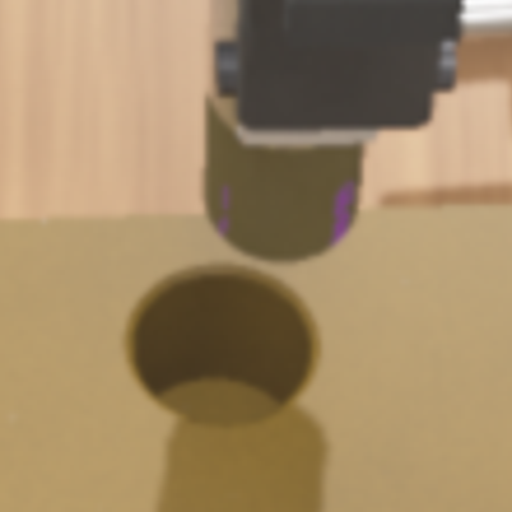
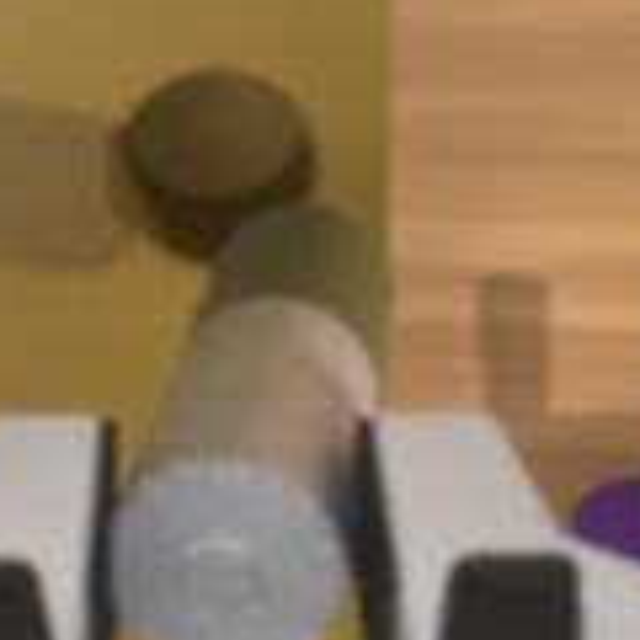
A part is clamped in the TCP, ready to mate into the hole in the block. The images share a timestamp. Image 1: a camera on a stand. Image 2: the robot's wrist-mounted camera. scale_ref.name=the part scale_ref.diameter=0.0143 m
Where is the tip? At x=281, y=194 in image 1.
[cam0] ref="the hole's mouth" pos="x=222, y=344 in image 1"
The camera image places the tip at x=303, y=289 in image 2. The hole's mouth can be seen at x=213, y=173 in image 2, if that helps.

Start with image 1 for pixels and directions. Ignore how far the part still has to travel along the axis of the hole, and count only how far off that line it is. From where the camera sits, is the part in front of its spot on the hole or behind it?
behind
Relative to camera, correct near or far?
Near
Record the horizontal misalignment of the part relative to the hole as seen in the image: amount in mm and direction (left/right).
4.5 mm right
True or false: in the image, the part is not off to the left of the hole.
True
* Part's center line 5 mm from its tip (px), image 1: x=283, y=169
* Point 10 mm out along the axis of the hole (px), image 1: x=225, y=282
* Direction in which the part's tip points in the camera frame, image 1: [0.04, 0.50, 0.86]
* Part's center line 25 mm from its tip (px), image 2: x=269, y=409
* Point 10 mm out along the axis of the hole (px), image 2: x=214, y=211
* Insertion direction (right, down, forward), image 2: [-0.02, -0.41, 0.91]
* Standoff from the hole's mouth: 13.8 mm
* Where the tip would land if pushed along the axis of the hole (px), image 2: x=296, y=232
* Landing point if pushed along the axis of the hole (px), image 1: x=275, y=280
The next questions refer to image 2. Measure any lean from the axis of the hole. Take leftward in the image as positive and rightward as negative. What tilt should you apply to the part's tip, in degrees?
8°
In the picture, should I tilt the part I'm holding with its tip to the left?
Yes
